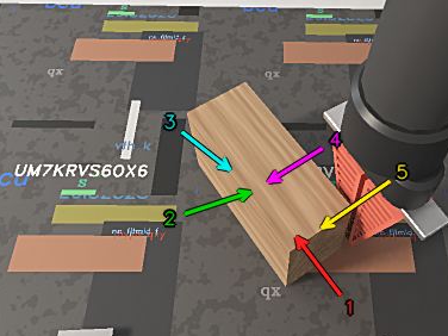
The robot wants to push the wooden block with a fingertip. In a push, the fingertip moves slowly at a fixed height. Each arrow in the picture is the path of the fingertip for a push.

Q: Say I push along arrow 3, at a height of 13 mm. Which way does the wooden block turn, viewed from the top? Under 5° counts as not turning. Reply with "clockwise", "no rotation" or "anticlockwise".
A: no rotation
